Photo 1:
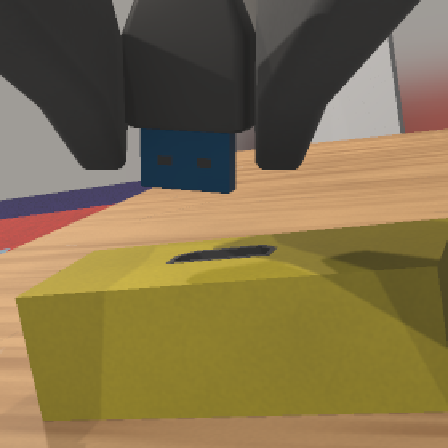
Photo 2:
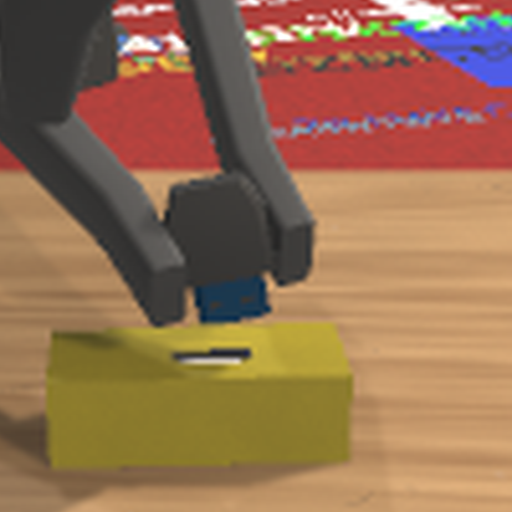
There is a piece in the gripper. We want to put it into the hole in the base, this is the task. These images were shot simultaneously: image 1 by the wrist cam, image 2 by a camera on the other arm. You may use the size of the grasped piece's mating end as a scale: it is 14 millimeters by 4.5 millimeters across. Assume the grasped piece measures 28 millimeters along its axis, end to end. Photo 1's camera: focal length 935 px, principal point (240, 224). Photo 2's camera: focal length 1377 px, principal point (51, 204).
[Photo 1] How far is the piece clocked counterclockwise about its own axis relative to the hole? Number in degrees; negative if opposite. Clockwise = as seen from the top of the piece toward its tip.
-2
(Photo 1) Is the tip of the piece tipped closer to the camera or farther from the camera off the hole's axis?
farther
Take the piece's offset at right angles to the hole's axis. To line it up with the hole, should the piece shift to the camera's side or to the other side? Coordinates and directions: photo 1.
the camera's side
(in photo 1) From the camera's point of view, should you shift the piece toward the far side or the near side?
The near side
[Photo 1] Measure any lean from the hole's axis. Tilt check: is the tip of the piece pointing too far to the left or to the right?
left
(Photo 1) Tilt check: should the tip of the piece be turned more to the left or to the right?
right
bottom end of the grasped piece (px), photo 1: (190, 187)
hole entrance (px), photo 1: (223, 253)
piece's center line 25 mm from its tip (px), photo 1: (188, 14)
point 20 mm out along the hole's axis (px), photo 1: (199, 117)
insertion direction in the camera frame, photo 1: [0.17, 0.97, 0.20]
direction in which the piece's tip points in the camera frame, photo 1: [0.00, 0.97, 0.25]
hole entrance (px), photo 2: (211, 356)
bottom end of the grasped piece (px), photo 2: (235, 317)
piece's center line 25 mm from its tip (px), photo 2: (210, 197)
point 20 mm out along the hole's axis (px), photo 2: (209, 262)
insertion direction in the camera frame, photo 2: [0.06, 0.94, 0.32]
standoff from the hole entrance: 9.7 mm
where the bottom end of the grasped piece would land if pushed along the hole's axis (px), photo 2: (235, 363)
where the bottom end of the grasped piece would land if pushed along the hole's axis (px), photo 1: (202, 250)
